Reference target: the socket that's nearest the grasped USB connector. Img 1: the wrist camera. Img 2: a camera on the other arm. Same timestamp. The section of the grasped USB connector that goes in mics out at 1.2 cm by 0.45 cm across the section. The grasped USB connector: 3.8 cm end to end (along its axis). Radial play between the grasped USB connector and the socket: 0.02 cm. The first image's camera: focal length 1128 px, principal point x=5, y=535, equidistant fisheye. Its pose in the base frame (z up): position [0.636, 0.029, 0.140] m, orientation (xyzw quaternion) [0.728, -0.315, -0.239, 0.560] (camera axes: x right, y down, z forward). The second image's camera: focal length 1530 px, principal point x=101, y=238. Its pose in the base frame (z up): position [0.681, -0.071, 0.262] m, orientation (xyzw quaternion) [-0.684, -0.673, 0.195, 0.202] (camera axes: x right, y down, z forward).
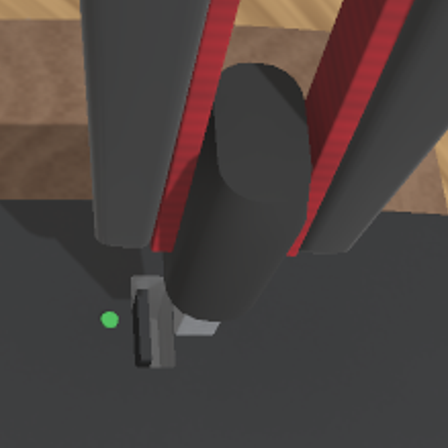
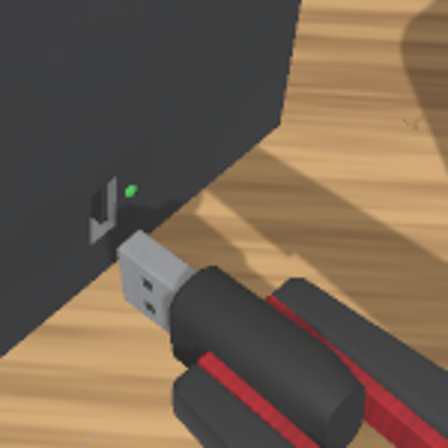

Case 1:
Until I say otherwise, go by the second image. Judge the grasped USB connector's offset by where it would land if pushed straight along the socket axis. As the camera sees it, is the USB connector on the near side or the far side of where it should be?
the near side
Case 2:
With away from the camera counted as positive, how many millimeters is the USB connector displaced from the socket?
-1.2 mm
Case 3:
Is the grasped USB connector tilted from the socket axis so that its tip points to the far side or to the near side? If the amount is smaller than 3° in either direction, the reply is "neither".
Far side
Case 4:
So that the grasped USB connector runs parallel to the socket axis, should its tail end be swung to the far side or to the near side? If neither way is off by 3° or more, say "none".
Far side
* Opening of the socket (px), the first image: x=152, y=321
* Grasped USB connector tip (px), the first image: x=191, y=285
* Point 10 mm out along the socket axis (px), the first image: x=163, y=282
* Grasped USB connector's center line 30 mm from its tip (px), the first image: x=242, y=173
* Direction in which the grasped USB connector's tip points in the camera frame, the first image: [0.00, 0.12, 0.99]
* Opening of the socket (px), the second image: x=103, y=211
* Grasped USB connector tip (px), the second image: x=131, y=264
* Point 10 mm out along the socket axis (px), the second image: x=153, y=253
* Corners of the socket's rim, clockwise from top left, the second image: x=91, y=196, x=116, y=176, x=115, y=224, x=91, y=244
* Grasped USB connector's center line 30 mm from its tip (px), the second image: x=294, y=386
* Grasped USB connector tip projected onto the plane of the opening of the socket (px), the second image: x=86, y=226
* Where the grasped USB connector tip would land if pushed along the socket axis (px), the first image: x=180, y=319
